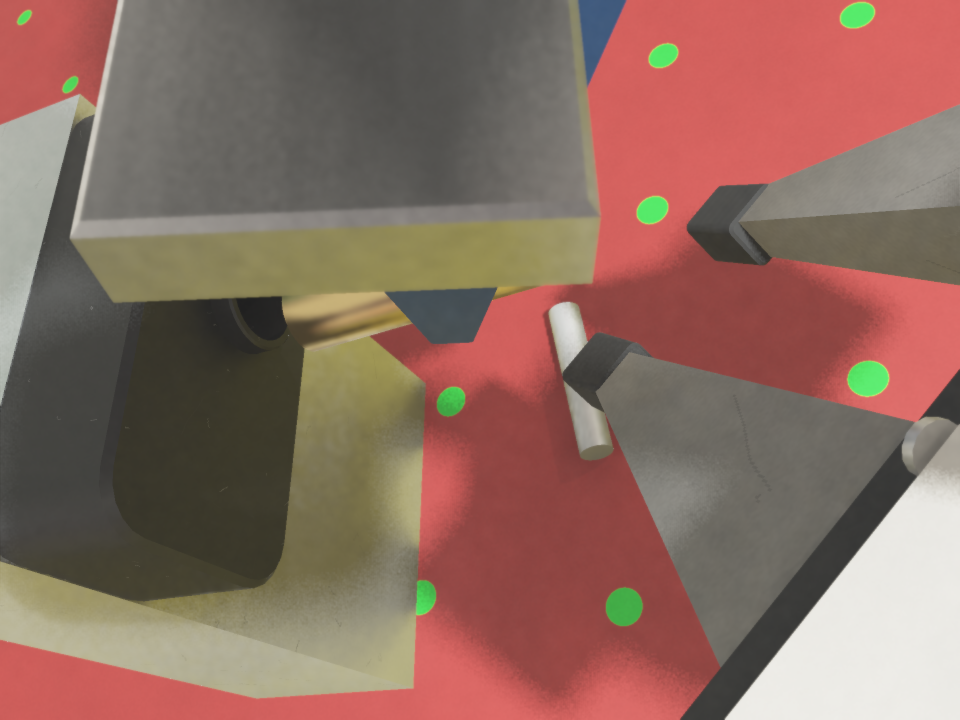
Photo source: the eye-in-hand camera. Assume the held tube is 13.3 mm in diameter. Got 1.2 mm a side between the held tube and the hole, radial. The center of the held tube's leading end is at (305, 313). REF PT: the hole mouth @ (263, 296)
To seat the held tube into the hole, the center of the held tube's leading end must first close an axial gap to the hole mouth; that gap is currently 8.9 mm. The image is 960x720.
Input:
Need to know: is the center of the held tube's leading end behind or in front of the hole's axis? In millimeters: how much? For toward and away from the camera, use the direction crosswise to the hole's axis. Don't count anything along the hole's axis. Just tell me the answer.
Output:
2.2 mm in front
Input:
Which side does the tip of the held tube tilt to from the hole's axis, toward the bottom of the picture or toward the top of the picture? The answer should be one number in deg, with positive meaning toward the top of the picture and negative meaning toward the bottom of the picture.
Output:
-3
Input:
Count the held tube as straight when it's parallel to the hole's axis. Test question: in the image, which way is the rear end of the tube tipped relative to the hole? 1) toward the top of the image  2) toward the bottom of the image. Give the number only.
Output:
1
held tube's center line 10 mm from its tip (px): (355, 298)
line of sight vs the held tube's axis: 58 deg
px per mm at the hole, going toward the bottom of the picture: 5.7
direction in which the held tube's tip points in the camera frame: [-0.89, 0.24, 0.39]
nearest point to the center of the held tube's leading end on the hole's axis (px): (305, 285)
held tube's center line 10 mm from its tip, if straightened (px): (355, 301)
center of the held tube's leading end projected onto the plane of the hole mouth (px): (263, 323)
